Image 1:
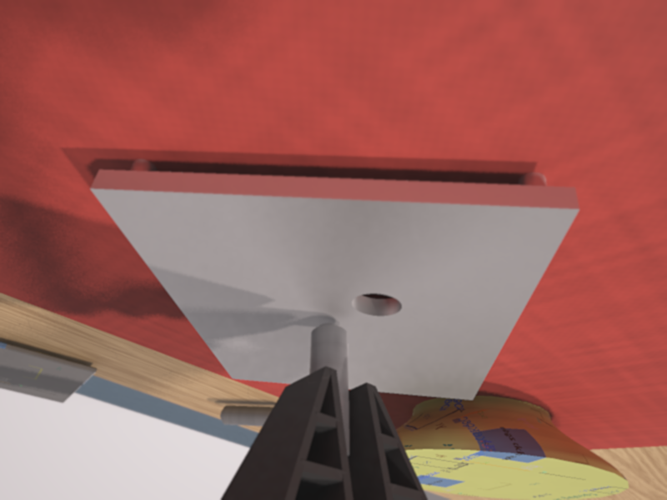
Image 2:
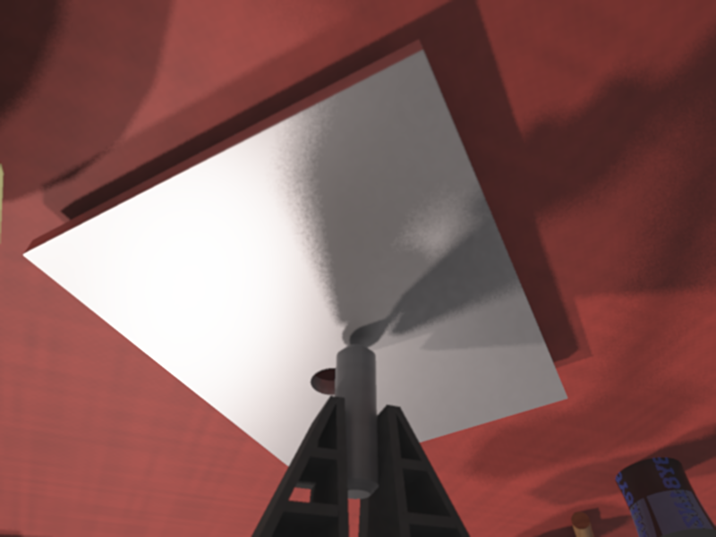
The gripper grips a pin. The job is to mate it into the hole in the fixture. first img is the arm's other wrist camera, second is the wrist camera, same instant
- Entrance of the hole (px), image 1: (376, 305)
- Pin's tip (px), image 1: (329, 328)
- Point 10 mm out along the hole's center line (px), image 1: (374, 342)
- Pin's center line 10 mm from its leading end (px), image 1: (328, 362)
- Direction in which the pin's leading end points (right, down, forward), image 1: [0.01, -0.77, 0.63]
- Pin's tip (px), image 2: (356, 350)
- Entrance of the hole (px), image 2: (333, 381)
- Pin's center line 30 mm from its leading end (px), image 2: (355, 471)
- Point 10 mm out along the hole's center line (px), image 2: (333, 413)
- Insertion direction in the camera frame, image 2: [-0.05, -0.67, 0.74]
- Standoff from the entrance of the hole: 2.4 mm
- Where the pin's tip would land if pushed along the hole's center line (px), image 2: (355, 343)
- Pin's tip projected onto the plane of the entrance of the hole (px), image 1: (330, 320)
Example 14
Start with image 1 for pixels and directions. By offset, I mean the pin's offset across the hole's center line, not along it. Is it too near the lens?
No
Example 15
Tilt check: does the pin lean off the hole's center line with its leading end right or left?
Left
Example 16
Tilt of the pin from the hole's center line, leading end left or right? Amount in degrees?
Left, 6.0°
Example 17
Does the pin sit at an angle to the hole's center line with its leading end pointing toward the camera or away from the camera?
Away
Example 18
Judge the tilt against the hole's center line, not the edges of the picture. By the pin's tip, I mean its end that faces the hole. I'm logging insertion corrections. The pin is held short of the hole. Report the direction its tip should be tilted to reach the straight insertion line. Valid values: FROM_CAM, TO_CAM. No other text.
TO_CAM
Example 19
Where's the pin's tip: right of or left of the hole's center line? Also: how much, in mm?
Left, 11.8 mm
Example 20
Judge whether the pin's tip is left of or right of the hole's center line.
Left
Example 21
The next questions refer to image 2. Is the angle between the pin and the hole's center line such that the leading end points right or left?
Right
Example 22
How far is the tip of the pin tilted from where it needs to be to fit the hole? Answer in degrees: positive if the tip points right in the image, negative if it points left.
+3.0°
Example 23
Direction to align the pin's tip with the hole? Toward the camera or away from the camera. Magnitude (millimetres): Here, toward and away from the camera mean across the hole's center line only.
Away, 16.0 mm
